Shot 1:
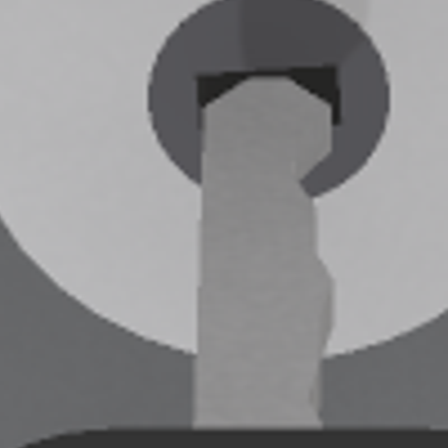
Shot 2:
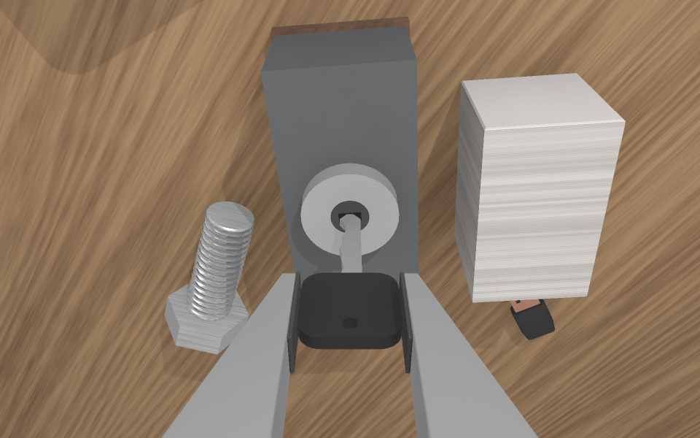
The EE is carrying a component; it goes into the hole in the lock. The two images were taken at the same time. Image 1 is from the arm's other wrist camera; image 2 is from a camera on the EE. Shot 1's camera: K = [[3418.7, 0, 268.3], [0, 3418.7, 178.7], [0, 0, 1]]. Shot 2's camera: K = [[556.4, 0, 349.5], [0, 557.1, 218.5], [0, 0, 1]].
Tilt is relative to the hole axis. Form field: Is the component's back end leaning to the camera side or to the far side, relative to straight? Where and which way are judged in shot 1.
The back end leans 2.9° to the far side.
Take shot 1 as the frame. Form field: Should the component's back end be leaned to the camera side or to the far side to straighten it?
The back end should be leaned 2.9° to the camera side.
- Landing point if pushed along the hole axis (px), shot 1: (268, 98)
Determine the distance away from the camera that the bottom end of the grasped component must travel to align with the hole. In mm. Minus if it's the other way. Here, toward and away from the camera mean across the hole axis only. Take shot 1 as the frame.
0
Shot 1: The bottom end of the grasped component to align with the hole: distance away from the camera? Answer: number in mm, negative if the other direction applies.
0
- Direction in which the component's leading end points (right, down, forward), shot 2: [0.00, -0.51, 0.86]
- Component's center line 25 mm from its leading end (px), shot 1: (268, 370)
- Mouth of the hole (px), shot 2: (349, 217)
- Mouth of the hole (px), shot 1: (268, 98)
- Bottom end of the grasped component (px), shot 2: (349, 217)
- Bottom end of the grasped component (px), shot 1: (268, 100)
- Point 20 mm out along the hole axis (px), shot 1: (267, 290)
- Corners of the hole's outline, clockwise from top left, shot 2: (338, 213), (361, 212), (361, 220), (339, 222)
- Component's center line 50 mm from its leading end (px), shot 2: (349, 321)
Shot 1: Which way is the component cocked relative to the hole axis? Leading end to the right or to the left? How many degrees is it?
Left, 0.2 deg
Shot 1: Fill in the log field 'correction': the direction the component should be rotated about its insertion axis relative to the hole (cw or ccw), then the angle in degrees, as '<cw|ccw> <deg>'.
ccw 4.3
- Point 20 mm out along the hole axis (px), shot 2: (350, 255)
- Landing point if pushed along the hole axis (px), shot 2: (349, 217)
